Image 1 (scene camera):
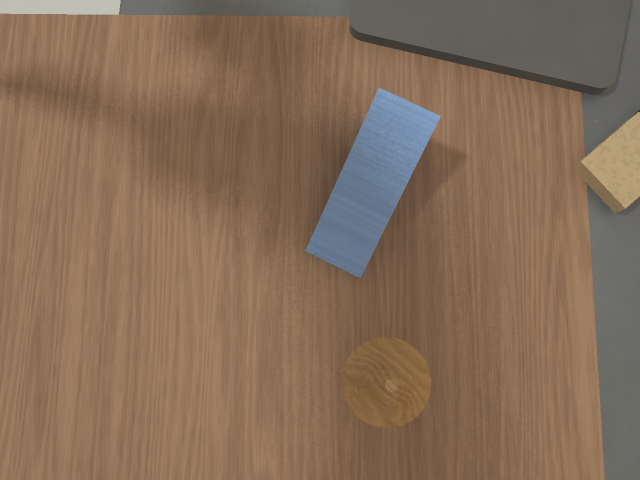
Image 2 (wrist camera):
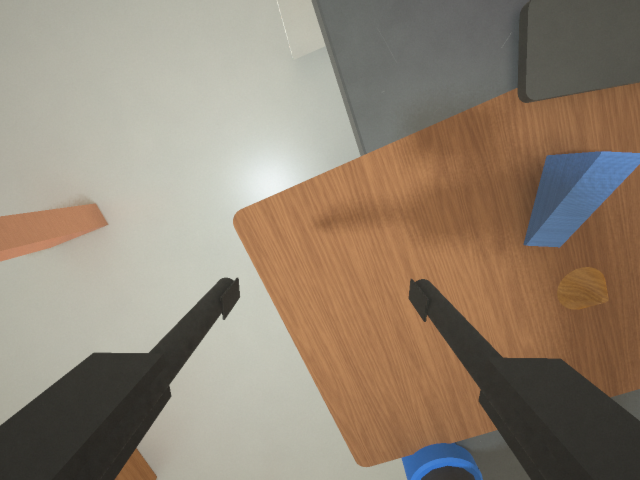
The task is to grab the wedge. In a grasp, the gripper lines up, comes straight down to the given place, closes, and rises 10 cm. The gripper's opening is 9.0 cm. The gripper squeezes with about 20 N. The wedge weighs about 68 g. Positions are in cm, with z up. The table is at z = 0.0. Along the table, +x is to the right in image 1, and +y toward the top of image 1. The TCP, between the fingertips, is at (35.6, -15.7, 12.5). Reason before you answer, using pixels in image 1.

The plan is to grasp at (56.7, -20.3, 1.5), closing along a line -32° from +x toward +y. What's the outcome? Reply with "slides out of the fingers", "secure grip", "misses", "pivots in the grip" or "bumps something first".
Open fingertips: (295, 127) and (436, 210)
Their height above the table: 1.5 cm
Way in: clear.
The fingers overlap it by 2.1 cm from their tips.
Width at the pads: 3.4 cm
Once gripped, the pads press on it head-on.
Weight: about 68 g
Center of mass: (378, 171), 0.2 cm horizontally from the middle of where it's gripped
The pads can hold that.
Answer: secure grip
